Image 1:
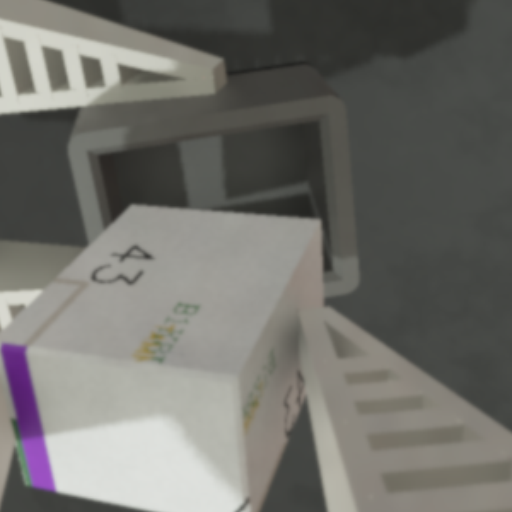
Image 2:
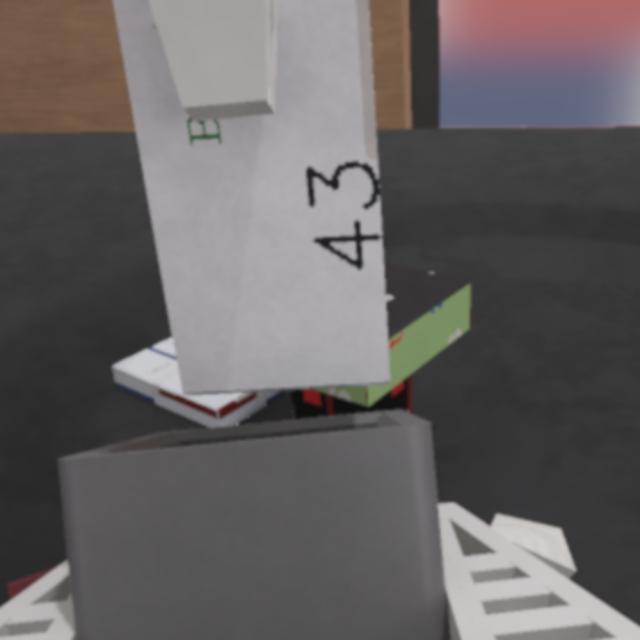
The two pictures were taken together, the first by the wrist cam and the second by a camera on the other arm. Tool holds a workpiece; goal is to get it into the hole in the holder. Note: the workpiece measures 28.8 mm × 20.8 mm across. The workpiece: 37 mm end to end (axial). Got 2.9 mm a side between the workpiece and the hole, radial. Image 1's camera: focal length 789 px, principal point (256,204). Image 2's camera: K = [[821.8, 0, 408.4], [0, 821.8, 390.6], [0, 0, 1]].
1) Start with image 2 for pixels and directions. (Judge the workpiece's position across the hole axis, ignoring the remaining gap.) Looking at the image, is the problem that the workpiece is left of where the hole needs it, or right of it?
It's right of it.

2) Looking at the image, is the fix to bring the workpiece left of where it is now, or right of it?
The fix is to bring it left.

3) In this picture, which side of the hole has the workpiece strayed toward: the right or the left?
It has strayed toward the right.

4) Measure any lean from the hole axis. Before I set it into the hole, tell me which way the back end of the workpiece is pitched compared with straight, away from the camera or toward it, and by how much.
Toward the camera by 24°

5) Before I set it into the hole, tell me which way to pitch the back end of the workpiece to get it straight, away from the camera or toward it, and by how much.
Away from the camera by 24°

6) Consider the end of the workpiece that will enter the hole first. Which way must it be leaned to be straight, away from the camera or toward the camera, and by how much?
Toward the camera, 24°

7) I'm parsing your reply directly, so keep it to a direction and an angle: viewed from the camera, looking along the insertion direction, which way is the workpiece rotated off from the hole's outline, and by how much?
clockwise 3°

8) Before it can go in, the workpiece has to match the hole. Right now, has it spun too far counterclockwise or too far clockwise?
clockwise

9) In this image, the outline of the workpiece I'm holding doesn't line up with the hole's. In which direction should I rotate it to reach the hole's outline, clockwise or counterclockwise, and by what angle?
Counterclockwise, 3°.
